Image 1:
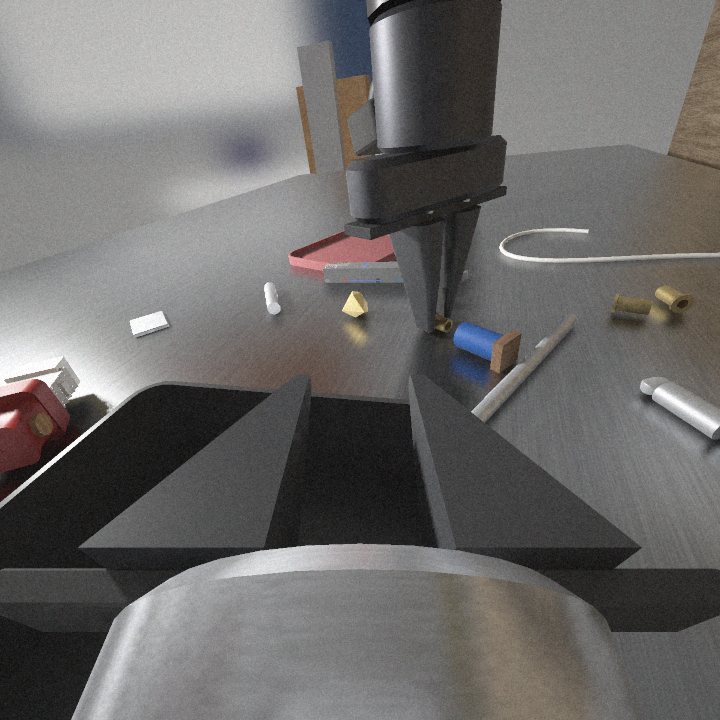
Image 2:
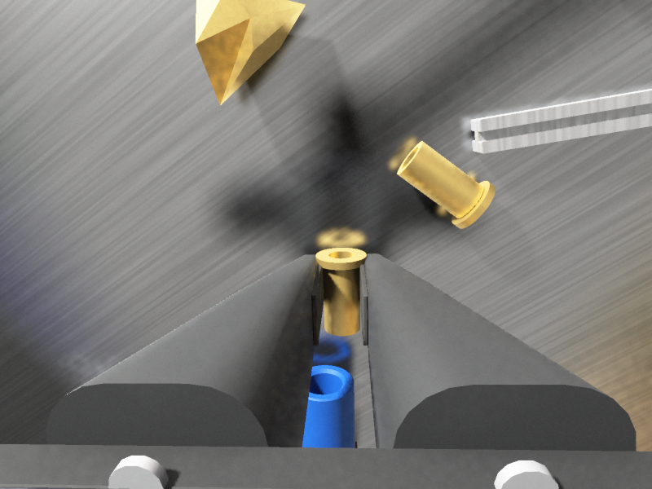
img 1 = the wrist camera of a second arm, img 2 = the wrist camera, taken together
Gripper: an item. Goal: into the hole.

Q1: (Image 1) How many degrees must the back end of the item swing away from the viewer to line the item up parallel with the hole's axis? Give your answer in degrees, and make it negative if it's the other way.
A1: 0

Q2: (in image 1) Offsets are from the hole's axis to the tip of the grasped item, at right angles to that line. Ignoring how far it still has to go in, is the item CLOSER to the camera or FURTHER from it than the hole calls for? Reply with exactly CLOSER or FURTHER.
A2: FURTHER

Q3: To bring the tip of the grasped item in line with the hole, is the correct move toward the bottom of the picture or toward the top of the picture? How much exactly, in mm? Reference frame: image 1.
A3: Down, 1.9 mm
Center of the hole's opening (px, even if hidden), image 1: (461, 334)
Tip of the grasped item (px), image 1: (448, 326)
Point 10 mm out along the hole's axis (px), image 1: (450, 329)
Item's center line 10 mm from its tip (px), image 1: (437, 321)
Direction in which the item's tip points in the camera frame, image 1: [0.62, 0.37, -0.69]
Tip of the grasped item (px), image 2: (342, 327)
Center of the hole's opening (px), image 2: (323, 381)
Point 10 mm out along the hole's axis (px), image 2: (322, 351)
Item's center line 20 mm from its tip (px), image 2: (341, 262)
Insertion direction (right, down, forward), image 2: [0.03, 0.96, 0.28]
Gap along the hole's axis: 16.6 mm
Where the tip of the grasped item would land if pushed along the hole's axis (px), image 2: (343, 377)
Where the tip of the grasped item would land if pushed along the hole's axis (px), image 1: (466, 333)
